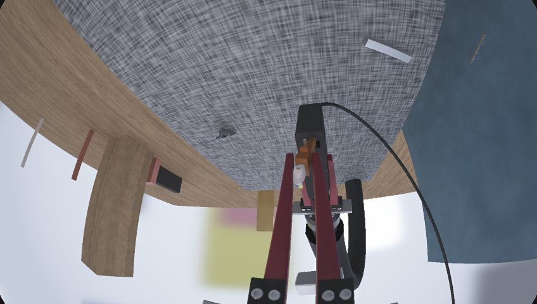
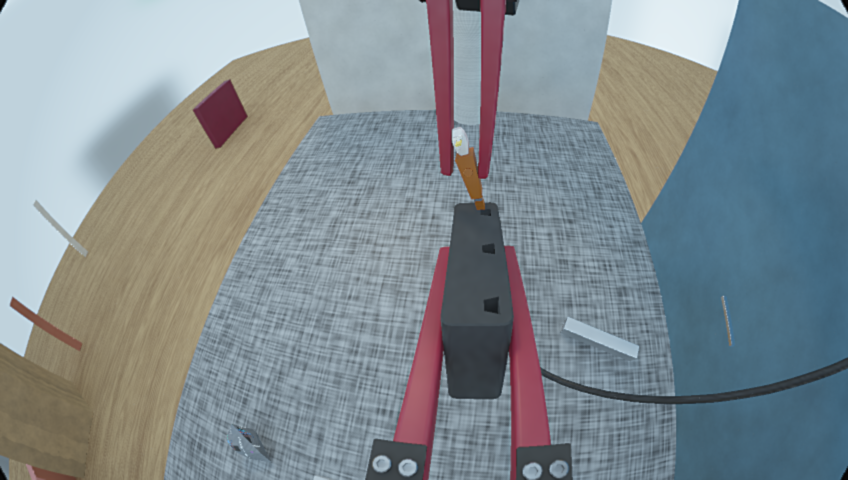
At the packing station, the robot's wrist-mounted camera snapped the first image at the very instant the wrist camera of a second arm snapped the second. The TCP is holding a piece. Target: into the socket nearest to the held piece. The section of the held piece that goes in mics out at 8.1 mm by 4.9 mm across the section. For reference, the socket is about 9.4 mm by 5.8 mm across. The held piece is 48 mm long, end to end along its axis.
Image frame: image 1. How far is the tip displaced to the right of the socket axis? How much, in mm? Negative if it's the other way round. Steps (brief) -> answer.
Tip at (313, 140), socket at (316, 144)
Gap along the axis ≈ 0.7 mm
Pushed straight in, it lands at (313, 140)
Its miss has a component of 3.5 px to the left
Scale that way ≈ 1.11 px/mm
Offset = 3.5 / 1.11 = 3.2 mm
=> -3.2

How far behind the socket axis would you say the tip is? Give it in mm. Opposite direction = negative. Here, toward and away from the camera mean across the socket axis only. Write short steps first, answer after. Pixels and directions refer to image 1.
Image 1: tip at (313, 140), socket at (316, 144)
Image 2: tip at (480, 207), socket at (485, 212)
Let g be the gap along the axis, d the offset away from image 1's camera, and s the offset to the right in image 1
s ≈ -3.1 mm
In image 1 it looks -3.5 mm out along the axis: 0.62 g + 0.78 d + 0.01 s = -3.5
In image 2 it looks 3.0 mm out along the axis: 0.89 g - 0.45 d - 0.04 s = 3.0
Solving: g = 0.7 mm, d = -5.0 mm
=> -5.0

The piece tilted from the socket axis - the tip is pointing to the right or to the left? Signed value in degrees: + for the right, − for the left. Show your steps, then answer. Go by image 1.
Tip at (313, 140)
30 mm back along its center line: (303, 163)
If it were straight, that would be at (312, 164)
The difference has a component of 9.0 px to the left
At about 1.29 px/mm, that's 9.0 / 1.29 = 7.0 mm
Its tail end leans asin(7.0 / 30) = 13° that way, so its tip points to the right
=> 13

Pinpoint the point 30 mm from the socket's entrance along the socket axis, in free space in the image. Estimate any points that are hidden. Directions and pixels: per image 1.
(316, 168)

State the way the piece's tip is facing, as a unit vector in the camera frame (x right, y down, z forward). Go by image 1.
[0.41, -0.65, 0.64]

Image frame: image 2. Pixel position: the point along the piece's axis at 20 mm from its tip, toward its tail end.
(471, 176)

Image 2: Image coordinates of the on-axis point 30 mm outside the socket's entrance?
(484, 161)

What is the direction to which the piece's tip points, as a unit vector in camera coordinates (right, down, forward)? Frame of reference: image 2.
[0.33, 0.82, 0.46]

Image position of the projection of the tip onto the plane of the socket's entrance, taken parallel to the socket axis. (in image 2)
(480, 208)

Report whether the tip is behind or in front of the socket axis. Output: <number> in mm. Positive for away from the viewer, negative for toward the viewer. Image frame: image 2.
5.3

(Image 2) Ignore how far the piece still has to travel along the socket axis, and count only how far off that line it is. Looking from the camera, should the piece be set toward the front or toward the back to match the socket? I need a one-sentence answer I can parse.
It should be set toward the front.

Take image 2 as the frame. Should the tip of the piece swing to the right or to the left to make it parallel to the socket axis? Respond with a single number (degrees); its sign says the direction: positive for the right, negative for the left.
-14

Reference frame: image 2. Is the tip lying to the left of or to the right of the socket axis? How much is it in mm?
Left, 2.6 mm

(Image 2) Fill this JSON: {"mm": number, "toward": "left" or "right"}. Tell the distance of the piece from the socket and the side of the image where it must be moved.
{"mm": 2.6, "toward": "right"}
